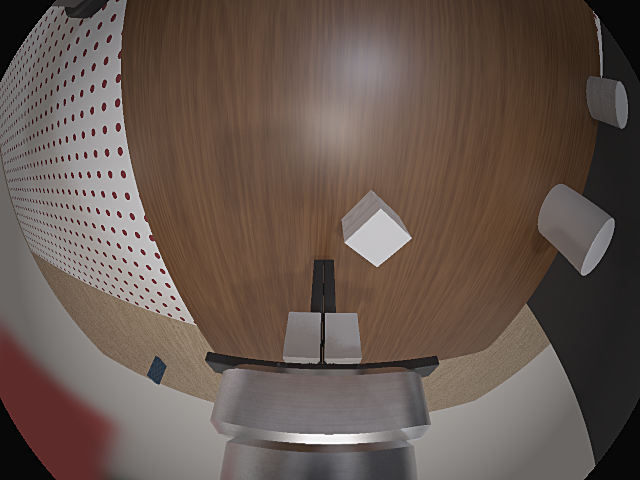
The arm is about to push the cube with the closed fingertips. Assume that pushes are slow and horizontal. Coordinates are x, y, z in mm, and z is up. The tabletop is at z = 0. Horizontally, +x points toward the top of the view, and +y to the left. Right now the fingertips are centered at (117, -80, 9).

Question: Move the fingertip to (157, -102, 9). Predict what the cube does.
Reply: It slides, and turns clockwise by about 40° (seen from above).
